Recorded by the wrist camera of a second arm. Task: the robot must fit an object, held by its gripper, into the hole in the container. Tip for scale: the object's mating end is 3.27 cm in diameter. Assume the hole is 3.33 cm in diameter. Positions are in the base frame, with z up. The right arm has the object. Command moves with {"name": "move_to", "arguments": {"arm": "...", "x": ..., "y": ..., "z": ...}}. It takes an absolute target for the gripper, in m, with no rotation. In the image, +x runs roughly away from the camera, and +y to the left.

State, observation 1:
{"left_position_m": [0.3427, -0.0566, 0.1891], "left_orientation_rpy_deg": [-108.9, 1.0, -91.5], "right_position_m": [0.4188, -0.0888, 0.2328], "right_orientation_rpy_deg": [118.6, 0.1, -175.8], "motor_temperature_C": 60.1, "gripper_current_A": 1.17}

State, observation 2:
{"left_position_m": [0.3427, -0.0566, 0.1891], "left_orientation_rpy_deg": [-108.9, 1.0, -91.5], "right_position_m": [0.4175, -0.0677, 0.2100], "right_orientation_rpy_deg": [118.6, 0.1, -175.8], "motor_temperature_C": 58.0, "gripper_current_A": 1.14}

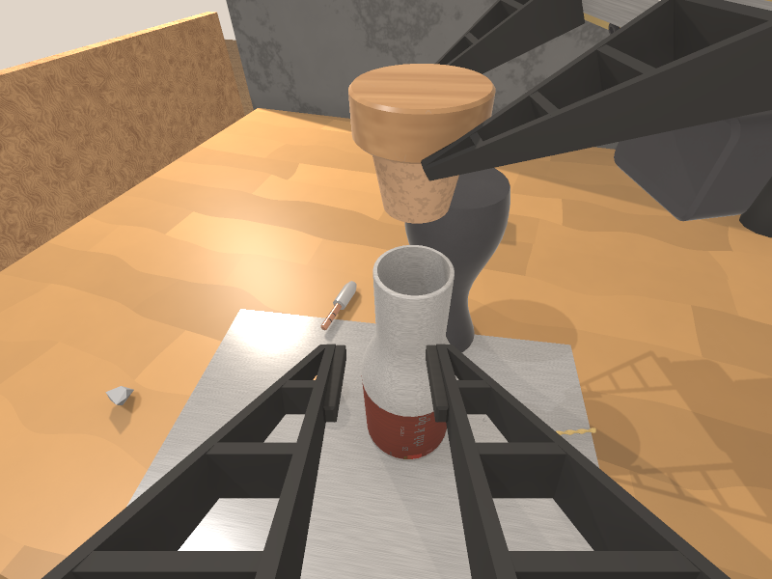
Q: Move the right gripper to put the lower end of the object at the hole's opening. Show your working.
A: Now at [0.4175, -0.0677, 0.2100]
Move by [0.0000, -0.0002, -0.0344]
x: 0.4175 + 0.0000 = 0.4175
y: -0.0677 - 0.0002 = -0.0679
z: 0.2100 - 0.0344 = 0.1756
=> {"name": "move_to", "arguments": {"arm": "right", "x": 0.4175, "y": -0.0679, "z": 0.1756}}
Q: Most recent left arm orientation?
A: [-108.9, 1.0, -91.5]
